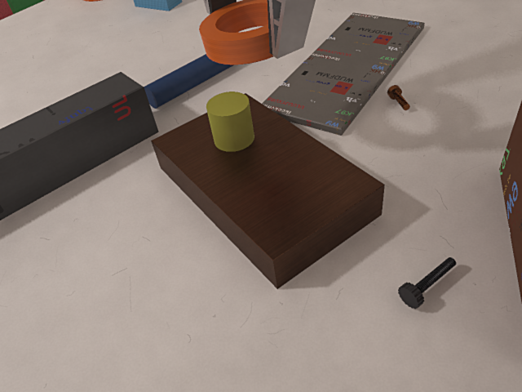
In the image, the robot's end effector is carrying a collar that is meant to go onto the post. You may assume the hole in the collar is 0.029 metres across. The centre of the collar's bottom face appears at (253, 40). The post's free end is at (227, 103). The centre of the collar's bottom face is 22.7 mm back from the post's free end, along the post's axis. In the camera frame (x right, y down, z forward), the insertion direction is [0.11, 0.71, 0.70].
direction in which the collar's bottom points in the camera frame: [0.20, 0.72, 0.66]

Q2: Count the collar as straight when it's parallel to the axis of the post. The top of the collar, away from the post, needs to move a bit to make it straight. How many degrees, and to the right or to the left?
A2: 5° to the right

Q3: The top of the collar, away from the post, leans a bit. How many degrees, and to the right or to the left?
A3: 5° to the left
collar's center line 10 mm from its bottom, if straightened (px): (250, 18)

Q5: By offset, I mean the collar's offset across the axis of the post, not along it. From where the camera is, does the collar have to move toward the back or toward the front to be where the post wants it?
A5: front
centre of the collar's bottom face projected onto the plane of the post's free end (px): (259, 84)
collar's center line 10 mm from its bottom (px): (248, 18)

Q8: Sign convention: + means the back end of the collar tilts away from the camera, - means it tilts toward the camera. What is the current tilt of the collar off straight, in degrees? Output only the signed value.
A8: +3
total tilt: 5°
